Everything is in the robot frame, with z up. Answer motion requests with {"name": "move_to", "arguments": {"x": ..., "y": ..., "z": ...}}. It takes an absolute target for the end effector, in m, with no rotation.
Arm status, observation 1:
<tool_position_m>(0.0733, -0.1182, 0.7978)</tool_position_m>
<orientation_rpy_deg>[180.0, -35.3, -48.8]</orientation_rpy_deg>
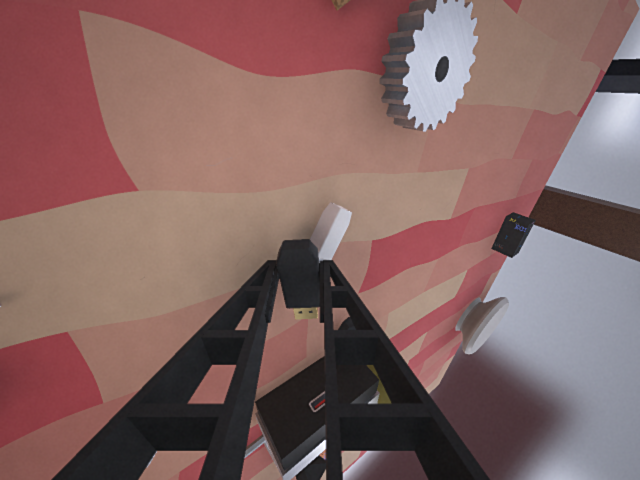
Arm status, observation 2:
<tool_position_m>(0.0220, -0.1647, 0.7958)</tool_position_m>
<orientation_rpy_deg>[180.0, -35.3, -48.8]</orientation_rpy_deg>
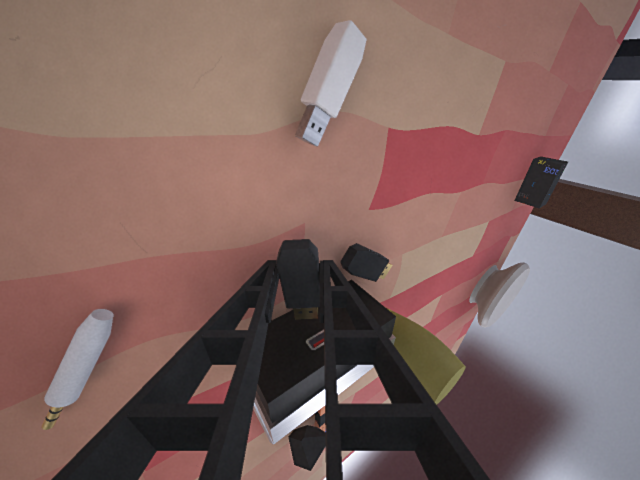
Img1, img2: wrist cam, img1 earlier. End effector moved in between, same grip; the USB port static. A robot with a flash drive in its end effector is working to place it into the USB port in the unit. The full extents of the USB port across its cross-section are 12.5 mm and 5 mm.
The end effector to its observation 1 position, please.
{"name": "move_to", "arguments": {"x": 0.0733, "y": -0.1182, "z": 0.7978}}
